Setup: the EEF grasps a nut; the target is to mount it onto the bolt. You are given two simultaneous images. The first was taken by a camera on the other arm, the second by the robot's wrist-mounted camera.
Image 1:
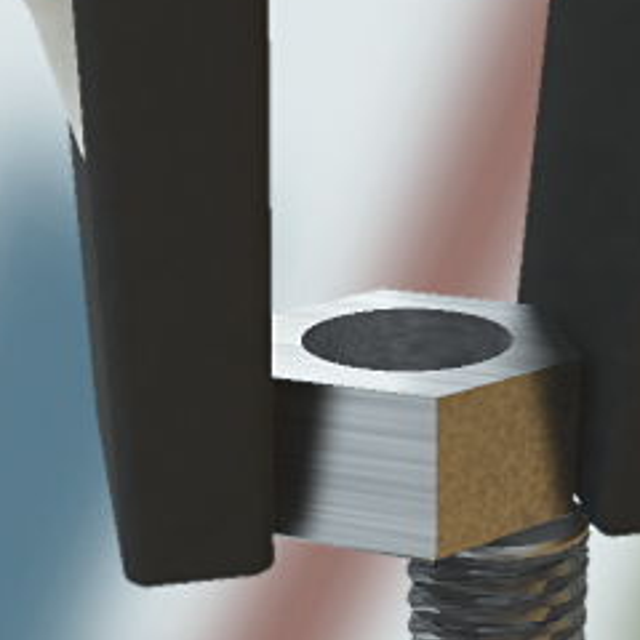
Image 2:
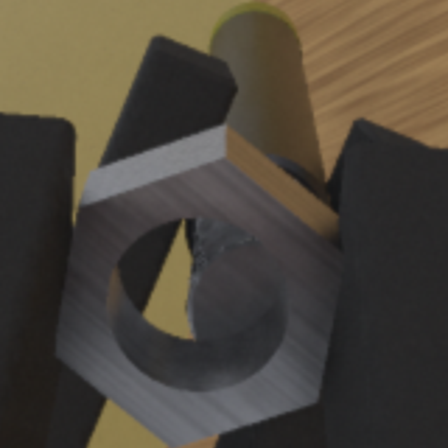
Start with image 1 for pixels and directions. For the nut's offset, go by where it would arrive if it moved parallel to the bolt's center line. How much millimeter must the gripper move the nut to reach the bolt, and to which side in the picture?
4.8 mm to the right

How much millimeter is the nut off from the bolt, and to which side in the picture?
4.8 mm to the left

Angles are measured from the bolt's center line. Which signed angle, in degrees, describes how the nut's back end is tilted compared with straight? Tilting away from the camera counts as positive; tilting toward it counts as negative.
-2°

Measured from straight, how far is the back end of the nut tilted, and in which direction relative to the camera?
2°, toward the camera

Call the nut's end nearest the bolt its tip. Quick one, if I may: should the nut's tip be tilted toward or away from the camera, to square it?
Toward

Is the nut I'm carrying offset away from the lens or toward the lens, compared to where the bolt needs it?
It's offset away from the lens.
